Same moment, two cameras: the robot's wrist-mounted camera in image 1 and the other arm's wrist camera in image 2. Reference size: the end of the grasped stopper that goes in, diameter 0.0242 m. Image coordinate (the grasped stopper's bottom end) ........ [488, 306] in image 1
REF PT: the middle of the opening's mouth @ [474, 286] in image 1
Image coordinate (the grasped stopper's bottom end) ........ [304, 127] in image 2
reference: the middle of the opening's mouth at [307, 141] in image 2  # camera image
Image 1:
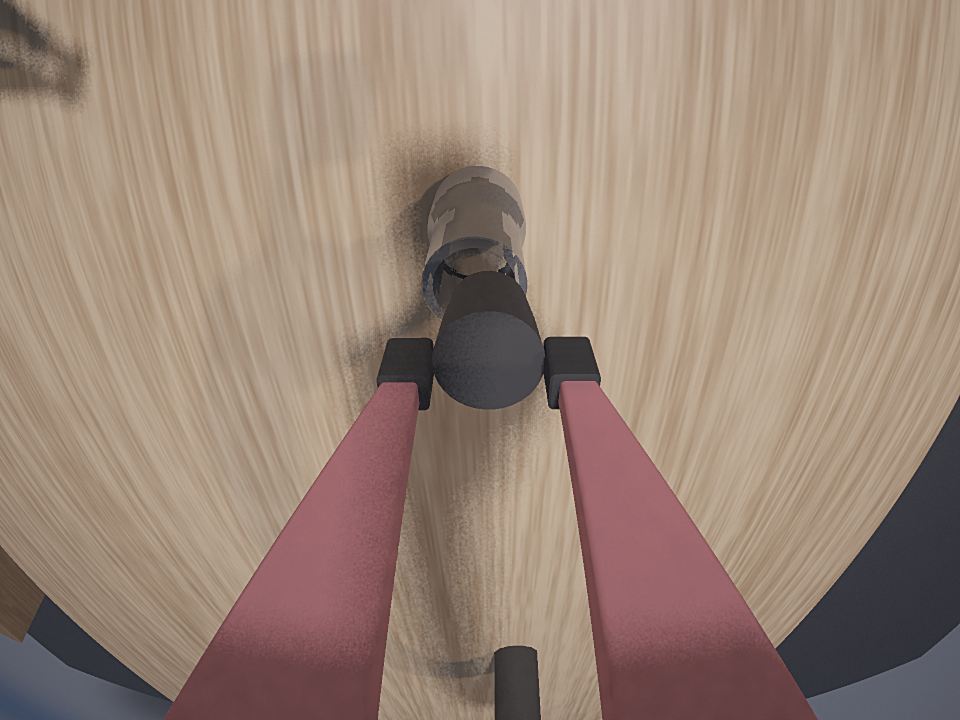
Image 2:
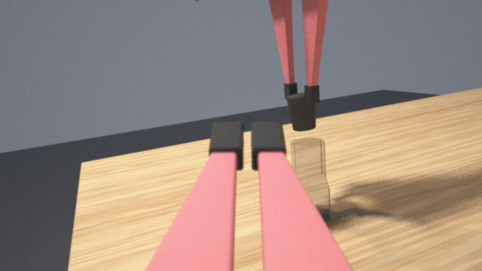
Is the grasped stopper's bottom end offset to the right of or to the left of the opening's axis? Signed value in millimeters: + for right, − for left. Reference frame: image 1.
+4.2
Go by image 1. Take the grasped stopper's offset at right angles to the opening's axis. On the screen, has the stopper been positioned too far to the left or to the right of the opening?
It has been positioned too far to the right.
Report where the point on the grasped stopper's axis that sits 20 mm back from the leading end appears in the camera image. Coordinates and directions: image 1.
[488, 340]
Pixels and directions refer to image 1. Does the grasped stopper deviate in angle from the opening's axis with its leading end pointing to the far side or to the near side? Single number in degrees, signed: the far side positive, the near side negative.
+5
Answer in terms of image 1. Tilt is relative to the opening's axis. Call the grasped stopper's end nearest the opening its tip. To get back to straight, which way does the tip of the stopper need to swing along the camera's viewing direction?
Toward the camera
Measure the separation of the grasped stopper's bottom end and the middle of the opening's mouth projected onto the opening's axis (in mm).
12.9
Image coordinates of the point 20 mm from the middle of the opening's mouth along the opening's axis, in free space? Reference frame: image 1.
[472, 320]
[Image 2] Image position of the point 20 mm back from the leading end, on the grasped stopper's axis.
[301, 107]
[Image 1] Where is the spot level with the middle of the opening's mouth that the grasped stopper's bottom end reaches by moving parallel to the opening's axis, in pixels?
[488, 286]
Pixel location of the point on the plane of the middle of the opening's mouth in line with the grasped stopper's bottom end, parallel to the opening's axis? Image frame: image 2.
[305, 141]
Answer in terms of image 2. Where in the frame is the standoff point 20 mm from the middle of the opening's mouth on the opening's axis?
[306, 121]
